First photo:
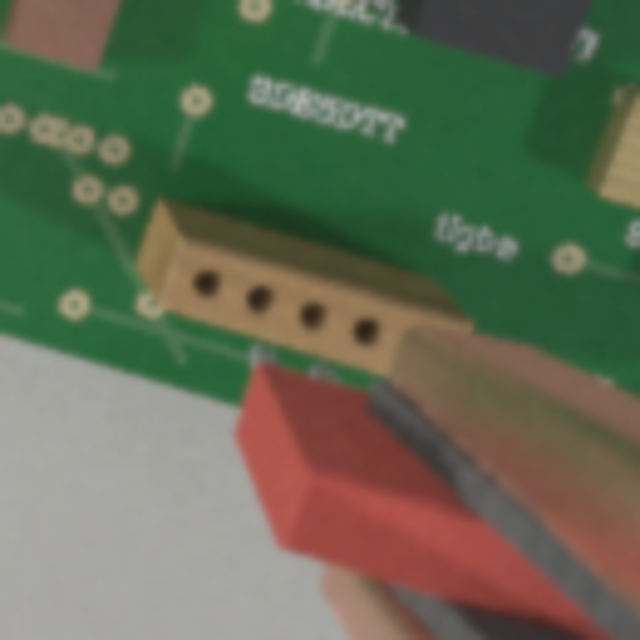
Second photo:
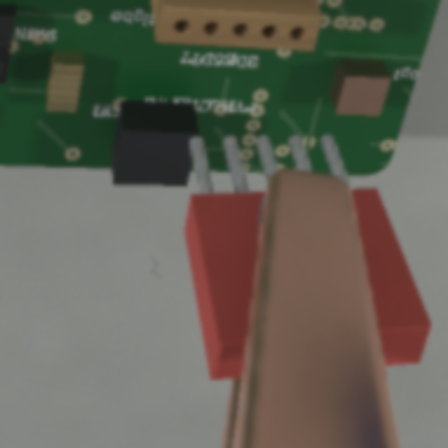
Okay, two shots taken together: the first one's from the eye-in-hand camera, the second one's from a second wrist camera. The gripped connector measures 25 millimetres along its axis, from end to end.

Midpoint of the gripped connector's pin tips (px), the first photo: (384,390)
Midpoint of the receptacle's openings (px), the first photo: (314,316)
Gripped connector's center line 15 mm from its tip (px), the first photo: (442,486)
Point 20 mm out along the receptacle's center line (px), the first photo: (390,424)
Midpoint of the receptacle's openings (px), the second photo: (240,31)
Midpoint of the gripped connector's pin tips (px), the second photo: (262,141)
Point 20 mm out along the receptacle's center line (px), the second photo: (269,152)
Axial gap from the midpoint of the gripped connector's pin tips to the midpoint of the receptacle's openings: 17 mm
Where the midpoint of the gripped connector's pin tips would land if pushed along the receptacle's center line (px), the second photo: (239,38)
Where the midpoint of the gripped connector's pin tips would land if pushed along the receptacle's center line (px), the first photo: (319,301)
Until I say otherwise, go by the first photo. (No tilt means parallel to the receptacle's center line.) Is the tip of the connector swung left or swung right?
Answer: It's swung right.
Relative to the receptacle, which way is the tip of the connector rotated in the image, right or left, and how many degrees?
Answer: Right, 2 degrees
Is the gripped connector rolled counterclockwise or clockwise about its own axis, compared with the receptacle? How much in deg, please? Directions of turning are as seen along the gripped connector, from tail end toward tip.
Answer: 2° counterclockwise
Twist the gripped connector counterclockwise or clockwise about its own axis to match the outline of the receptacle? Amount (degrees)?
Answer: 2° clockwise
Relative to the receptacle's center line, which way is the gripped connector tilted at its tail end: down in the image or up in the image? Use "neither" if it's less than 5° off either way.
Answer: neither
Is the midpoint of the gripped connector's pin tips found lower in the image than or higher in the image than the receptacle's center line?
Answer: Higher
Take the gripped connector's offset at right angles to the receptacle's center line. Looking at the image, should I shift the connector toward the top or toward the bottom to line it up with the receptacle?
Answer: Shift it toward the bottom of the image.
